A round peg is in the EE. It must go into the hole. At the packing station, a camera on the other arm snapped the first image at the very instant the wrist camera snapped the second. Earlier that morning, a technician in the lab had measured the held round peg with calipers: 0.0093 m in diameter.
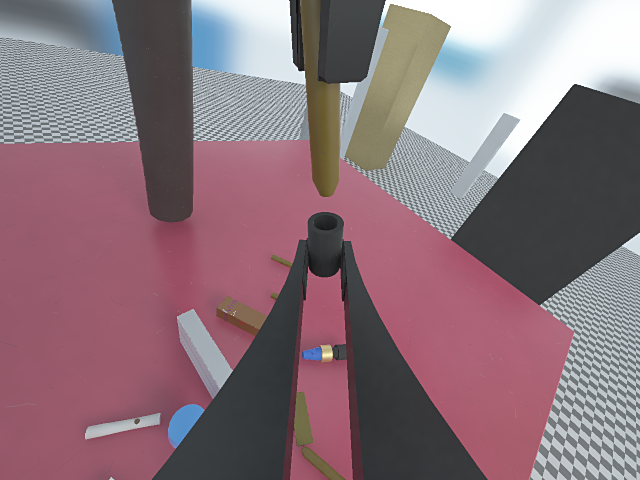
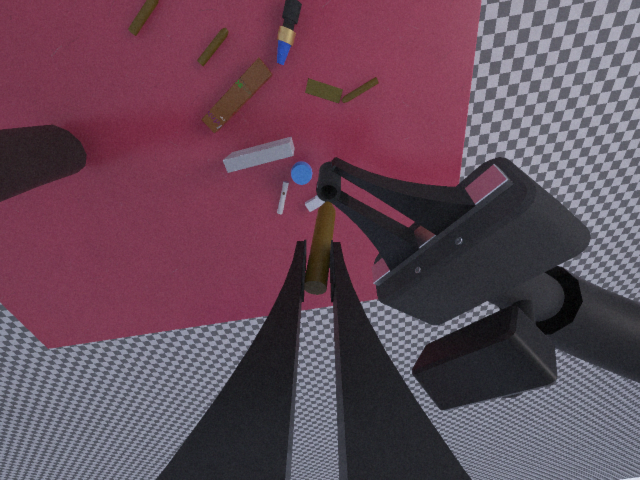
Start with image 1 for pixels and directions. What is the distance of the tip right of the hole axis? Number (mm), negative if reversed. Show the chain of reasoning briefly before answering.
Tip at [326, 193], hole at [325, 222]
Gap along the axis ≈ 12.8 mm
Pushed straight in, it lands at [325, 222]
Its miss has a component of 0.2 px left
Scale that way ≈ 2.63 px/mm
Offset = 0.2 / 2.63 = 0.1 mm
Answer: -0.1
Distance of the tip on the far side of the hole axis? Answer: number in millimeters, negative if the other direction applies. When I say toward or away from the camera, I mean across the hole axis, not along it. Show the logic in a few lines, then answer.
Image 1: tip at [326, 193], hole at [325, 222]
Image 2: tip at [327, 205], hole at [328, 192]
Let g be the gap along the axis, d the offset away from image 1's camera, and s the offset to the right in image 1
s ≈ -0.1 mm
In image 1 it looks 10.1 mm out along the axis: 0.79 g + 0.61 d = 10.1
In image 2 it looks -0.1 mm across the axis (right is positive): -0.86 d + 0.51 s = -0.1
Solving: g = 12.7 mm, d = 0.1 mm
Answer: 0.1
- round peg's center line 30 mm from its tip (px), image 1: [323, 96]
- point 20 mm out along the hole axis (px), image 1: [327, 174]
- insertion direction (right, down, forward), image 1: [-0.01, 0.75, 0.66]
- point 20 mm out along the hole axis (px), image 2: [327, 213]
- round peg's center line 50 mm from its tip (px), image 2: [315, 281]
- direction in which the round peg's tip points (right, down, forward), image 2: [0.12, -0.70, 0.70]
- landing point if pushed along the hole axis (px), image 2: [328, 192]
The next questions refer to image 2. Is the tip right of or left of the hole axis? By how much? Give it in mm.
left, 0.1 mm
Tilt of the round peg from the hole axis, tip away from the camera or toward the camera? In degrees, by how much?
toward, 2 deg
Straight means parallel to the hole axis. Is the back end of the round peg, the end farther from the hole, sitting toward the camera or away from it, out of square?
Away from it
